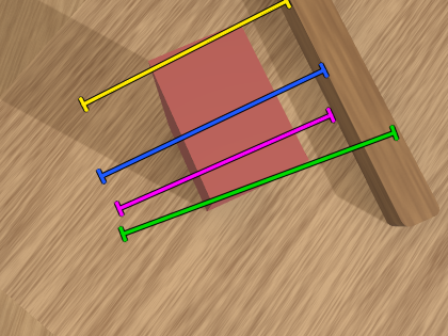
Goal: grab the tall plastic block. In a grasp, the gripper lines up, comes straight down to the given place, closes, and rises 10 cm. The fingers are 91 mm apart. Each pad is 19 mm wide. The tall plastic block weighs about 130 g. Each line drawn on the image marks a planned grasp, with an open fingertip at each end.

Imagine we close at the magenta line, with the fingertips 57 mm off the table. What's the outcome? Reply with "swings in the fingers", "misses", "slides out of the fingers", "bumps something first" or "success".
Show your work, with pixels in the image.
Open fingertips: [119, 208] and [330, 115]
Way in: clear.
The fingers overlap it by 36 mm from their tips.
Width at the pads: 31 mm
Once gripped, the pads press on it head-on.
Weight: about 130 g
Center of mass: [219, 138], 11 mm horizontally from the middle of where it's gripped
The pads can hold that.
Answer: success
